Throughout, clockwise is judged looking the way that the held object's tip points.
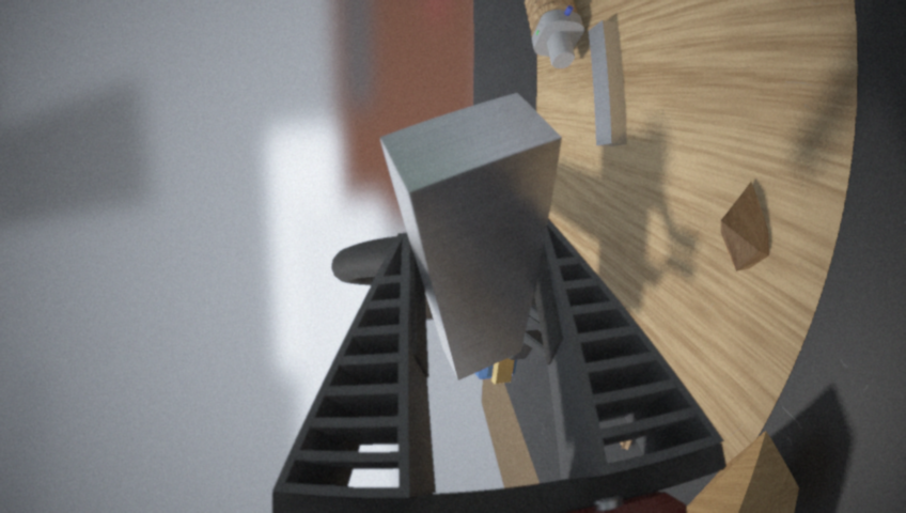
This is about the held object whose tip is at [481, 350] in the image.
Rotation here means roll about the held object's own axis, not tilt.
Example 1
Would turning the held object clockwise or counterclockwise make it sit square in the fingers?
Clockwise
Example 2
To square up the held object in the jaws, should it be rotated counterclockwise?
No
